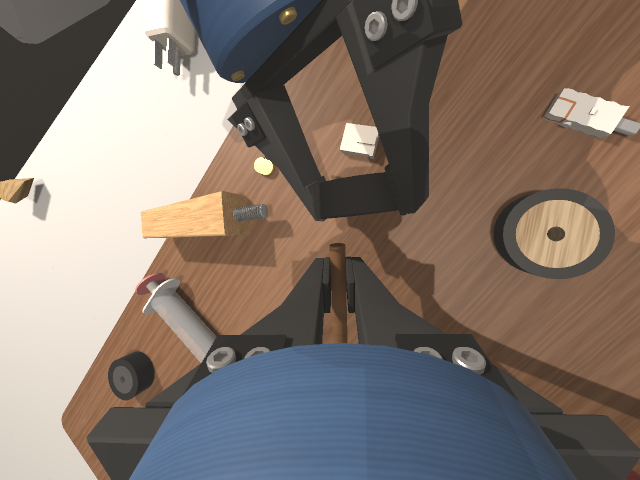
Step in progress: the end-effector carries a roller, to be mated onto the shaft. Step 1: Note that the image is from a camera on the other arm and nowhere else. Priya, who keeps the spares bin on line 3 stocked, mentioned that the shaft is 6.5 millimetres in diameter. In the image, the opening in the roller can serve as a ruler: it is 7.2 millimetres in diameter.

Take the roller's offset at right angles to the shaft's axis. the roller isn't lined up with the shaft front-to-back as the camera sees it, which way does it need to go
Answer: forward, toward the camera
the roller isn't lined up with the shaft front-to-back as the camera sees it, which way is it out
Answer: back, away from the camera
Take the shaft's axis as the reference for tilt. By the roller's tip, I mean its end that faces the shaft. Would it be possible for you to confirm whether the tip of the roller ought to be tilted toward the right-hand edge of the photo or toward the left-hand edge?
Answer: It ought to be tilted toward the left-hand edge.
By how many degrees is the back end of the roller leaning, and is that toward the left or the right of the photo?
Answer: 5.2°, toward the left.
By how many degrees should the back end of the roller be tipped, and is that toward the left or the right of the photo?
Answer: 5.2°, toward the right.
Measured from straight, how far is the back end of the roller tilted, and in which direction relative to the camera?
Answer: 5.3°, away from the camera
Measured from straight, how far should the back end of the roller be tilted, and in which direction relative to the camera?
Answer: 5.3°, toward the camera
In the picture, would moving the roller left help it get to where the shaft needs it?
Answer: Yes
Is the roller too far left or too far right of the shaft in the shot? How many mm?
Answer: Right, 11.2 mm
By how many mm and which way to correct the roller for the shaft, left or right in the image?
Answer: 11.2 mm left
